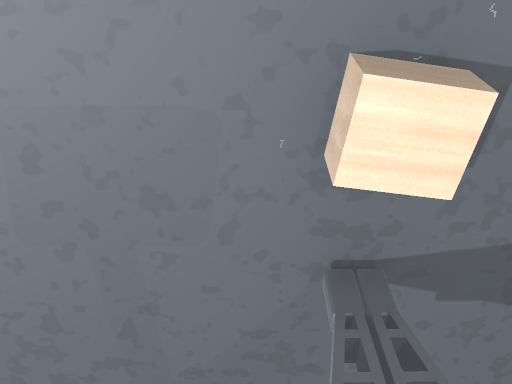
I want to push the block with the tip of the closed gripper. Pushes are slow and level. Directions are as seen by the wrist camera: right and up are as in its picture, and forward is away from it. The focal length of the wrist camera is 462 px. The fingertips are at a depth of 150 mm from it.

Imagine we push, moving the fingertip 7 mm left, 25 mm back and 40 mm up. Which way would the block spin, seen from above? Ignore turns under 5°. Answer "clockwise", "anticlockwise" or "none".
clockwise
